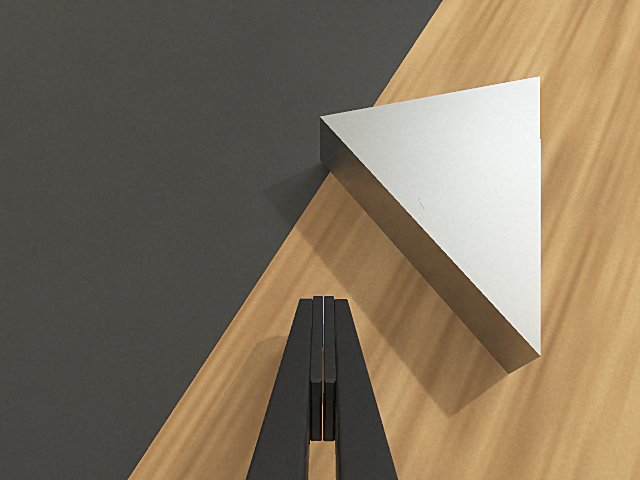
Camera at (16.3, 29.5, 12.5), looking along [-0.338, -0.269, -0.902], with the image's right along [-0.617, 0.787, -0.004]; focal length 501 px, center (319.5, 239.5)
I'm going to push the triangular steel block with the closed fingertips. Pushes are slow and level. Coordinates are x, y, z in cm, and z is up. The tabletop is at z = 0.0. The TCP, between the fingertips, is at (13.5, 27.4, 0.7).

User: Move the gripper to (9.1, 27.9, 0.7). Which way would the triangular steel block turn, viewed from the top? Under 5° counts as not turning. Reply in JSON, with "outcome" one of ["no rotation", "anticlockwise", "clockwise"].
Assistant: {"outcome": "no rotation"}
